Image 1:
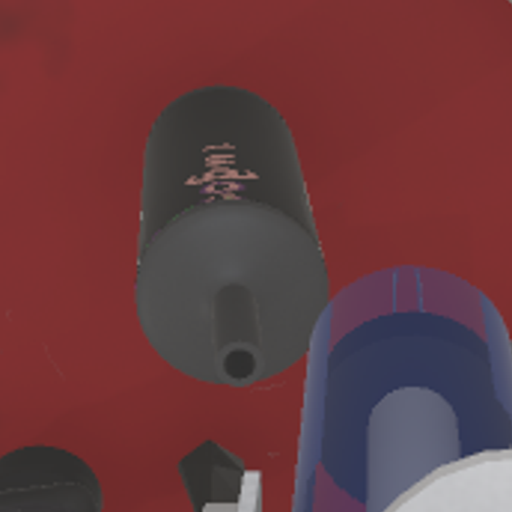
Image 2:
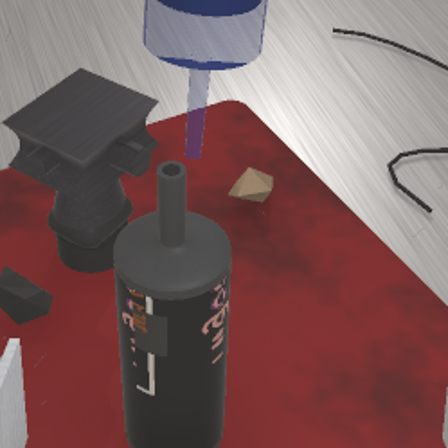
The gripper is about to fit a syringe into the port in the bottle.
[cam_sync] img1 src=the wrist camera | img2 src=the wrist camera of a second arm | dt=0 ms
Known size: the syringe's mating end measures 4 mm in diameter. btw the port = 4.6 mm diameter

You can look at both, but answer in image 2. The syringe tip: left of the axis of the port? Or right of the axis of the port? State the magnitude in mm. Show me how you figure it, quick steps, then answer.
Leading end at (192, 155), port at (171, 169)
Gap along the axis ≈ 28.8 mm
Pushed straight in, it lands at (192, 257)
Its miss has a component of 20.3 px right
Scale that way ≈ 4.31 px/mm
Offset = 20.3 / 4.31 = 4.7 mm
Answer: 4.7 mm right
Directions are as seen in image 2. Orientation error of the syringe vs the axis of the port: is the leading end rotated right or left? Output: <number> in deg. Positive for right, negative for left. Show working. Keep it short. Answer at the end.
Leading end at (192, 155)
20 mm back along its center line: (200, 65)
If it were straight, that would be at (193, 71)
The difference has a component of 7.3 px right
At about 5.32 px/mm, that's 7.3 / 5.32 = 1.4 mm
Its tail end leans asin(1.4 / 20) = 4° that way, so its leading end points left
Answer: -4
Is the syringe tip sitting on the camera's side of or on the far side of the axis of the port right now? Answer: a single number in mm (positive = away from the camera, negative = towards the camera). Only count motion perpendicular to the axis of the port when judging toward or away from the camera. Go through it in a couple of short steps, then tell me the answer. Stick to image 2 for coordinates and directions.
Image 2: leading end at (192, 155), port at (171, 169)
Image 1: leading end at (406, 276), port at (239, 364)
Let g be the gap along the axis, d the offset away from image 2's camera, and s the offset to the right in image 2
s ≈ 4.7 mm
In image 2 it looks 2.9 mm out along the axis: 0.77 g + 0.63 d - 0.01 s = 2.9
In image 1 it looks 21.4 mm across the axis (right is positive): -0.79 d - 0.61 s = 21.4
Solving: g = 29.0 mm, d = -30.7 mm
Answer: -30.7
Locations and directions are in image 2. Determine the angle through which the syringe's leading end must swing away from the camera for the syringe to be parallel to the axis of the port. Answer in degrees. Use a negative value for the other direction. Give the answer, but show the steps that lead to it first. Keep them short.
Leading end at (192, 155)
20 mm back along its center line: (200, 65)
If it were straight, that would be at (193, 71)
The difference has a component of 6.0 px away from the camera
At about 2.95 px/mm, that's 6.0 / 2.95 = 2.0 mm
Its tail end leans asin(2.0 / 20) = 6° that way, so its leading end points towards the camera
Answer: 6
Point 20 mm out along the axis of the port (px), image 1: (245, 425)
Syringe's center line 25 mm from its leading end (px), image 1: (410, 361)
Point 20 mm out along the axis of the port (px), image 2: (170, 102)
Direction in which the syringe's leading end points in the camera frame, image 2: [-0.08, 0.81, 0.58]
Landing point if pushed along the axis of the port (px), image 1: (378, 204)
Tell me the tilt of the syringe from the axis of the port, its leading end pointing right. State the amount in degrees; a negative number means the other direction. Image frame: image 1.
7
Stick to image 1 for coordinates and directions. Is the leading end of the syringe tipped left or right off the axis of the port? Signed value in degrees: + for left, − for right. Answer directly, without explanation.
-7
